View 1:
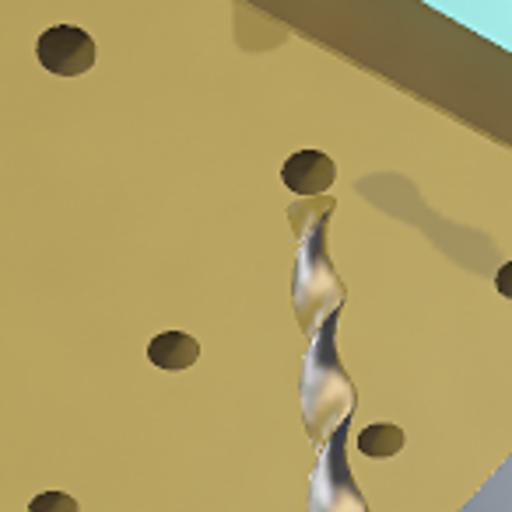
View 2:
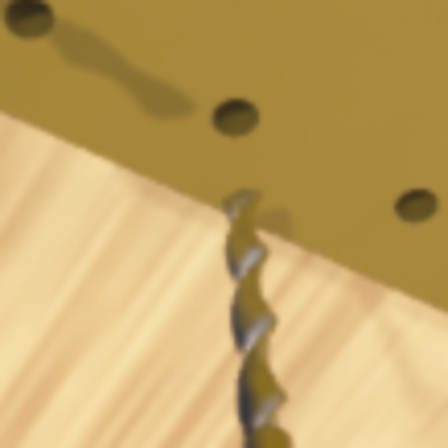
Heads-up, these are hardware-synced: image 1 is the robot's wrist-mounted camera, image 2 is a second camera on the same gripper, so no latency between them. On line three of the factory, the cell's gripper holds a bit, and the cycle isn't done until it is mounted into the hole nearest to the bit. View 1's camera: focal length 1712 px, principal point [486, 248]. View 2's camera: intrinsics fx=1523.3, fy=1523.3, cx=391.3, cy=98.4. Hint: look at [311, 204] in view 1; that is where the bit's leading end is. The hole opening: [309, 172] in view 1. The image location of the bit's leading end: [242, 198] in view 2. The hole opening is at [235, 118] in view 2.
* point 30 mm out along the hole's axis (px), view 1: [328, 383]
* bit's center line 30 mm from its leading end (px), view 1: [335, 476]
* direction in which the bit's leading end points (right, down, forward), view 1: [-0.13, -0.69, 0.71]
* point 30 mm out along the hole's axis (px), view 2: [252, 308]
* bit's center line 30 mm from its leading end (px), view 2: [259, 375]
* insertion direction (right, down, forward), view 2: [-0.13, -0.57, 0.81]
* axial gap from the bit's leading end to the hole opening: 9.8 mm
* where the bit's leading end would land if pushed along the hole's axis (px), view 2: [237, 141]
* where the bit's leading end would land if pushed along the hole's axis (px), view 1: [306, 143]

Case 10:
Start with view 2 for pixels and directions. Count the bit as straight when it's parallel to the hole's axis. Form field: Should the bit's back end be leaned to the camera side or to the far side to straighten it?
The back end should be leaned 8° to the far side.

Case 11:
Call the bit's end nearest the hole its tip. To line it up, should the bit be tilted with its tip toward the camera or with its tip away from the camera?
Tilt it 8° with its tip toward the camera.

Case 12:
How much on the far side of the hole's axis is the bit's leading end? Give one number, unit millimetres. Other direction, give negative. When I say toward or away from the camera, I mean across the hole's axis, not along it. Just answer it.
+3.2
